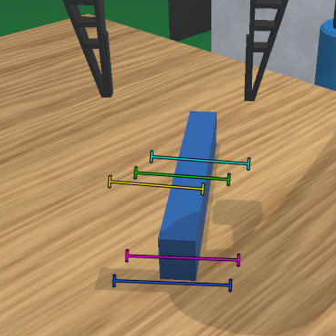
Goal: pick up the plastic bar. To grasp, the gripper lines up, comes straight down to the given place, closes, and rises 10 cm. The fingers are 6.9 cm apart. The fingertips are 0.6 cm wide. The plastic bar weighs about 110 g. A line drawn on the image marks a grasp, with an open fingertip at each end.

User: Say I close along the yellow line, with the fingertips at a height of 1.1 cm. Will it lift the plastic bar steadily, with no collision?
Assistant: No.
